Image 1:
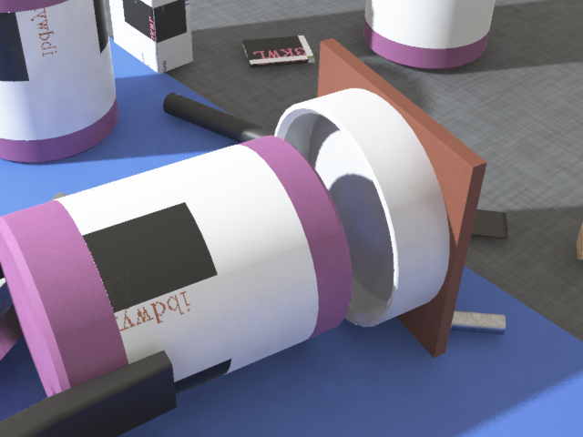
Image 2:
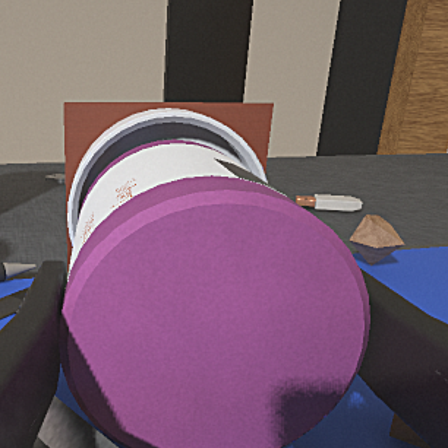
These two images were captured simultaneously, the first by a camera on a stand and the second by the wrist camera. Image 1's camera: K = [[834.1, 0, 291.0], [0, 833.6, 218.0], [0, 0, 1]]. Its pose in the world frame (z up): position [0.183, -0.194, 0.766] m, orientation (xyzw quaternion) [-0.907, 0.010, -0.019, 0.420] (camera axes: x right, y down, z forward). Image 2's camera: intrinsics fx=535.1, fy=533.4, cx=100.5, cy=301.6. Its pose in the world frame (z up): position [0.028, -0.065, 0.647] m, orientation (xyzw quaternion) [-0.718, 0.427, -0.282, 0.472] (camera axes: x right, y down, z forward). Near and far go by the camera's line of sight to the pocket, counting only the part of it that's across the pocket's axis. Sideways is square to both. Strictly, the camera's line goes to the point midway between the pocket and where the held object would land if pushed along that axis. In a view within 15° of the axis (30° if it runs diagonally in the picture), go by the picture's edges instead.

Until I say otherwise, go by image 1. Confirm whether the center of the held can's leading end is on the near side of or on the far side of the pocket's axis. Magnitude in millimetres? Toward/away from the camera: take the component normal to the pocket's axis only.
far side, 2.6 mm
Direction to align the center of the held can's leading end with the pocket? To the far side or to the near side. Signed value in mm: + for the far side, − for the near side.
-2.6
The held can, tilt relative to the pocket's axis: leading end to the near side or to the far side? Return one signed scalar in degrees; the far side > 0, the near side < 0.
0
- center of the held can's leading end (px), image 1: x=300, y=231
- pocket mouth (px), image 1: x=328, y=217
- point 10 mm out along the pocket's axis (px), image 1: x=300, y=227
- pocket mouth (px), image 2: x=168, y=218
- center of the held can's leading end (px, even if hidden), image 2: x=168, y=233
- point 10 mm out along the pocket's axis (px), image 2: x=171, y=225
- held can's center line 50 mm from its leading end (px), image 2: x=189, y=285
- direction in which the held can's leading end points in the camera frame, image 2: [0.01, -0.39, 0.92]
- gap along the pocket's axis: 9.5 mm
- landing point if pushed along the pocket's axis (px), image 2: x=165, y=225
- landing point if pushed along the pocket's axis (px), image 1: x=326, y=222
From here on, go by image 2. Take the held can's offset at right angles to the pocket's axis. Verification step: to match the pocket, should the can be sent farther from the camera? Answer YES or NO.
NO
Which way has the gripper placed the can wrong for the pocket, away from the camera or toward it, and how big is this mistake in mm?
Away from the camera, 2.1 mm.
